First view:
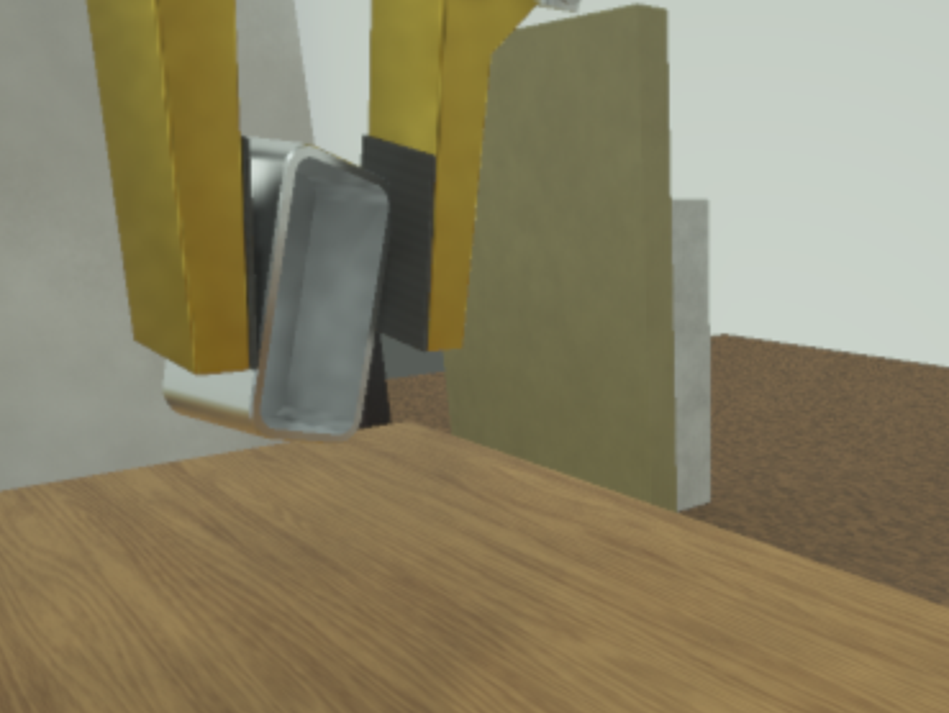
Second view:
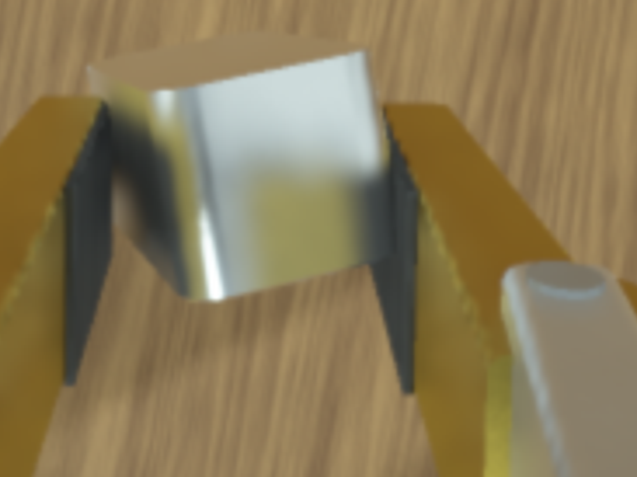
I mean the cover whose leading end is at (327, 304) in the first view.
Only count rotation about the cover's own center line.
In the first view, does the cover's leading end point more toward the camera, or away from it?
toward

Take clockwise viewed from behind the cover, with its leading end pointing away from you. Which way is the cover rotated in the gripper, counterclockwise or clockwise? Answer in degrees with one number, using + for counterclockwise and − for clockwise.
16

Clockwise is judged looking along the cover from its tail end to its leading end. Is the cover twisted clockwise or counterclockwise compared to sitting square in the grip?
counterclockwise
